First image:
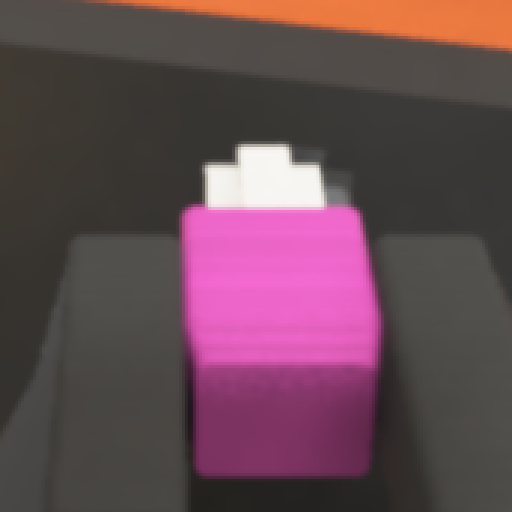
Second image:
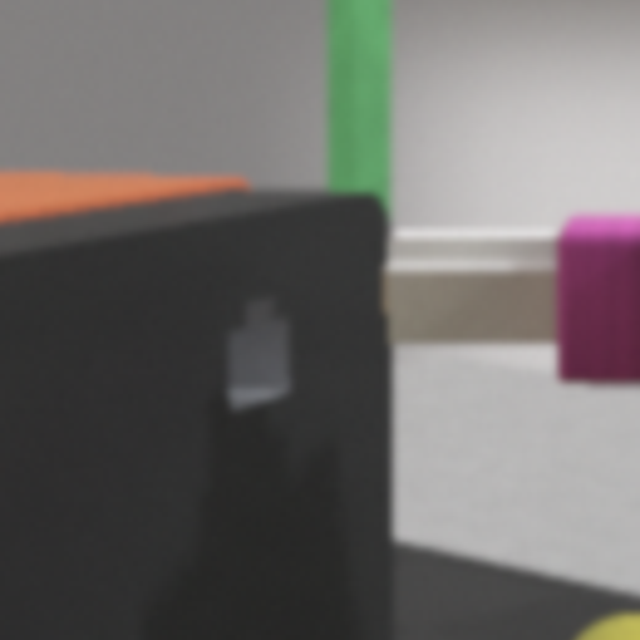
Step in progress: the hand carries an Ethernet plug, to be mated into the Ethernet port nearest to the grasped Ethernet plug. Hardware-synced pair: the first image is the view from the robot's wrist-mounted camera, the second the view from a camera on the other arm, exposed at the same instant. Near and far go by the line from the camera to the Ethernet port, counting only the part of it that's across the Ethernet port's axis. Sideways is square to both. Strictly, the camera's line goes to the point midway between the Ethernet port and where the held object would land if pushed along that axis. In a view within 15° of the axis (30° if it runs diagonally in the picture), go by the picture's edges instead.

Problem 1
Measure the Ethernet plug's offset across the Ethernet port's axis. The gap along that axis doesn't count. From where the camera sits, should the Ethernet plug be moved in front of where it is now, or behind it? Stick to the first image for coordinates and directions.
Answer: behind
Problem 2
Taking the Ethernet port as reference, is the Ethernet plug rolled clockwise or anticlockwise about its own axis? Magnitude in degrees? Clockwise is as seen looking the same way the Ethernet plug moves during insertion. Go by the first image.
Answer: 0.7° anticlockwise
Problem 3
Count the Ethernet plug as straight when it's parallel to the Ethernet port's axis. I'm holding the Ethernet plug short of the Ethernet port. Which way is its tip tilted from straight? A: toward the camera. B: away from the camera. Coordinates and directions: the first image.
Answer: B
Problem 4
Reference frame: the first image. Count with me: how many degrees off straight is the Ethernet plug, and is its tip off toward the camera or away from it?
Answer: 6.3 degrees, away from the camera.
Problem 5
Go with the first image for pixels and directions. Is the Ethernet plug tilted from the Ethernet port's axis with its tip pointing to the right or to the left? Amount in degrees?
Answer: 14.8° left
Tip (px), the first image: [261, 193]
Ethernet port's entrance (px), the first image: [298, 193]
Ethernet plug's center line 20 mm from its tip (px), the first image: [271, 289]
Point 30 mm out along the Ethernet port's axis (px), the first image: [234, 327]
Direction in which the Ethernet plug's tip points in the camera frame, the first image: [0.00, -0.49, 0.87]
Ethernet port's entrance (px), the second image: [259, 362]
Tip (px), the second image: [393, 296]
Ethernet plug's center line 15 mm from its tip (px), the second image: [562, 297]
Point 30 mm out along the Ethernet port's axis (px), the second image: [567, 381]
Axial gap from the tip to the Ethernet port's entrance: 0.014 m
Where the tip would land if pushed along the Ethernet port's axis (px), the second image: [252, 290]
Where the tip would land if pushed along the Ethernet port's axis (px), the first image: [290, 137]
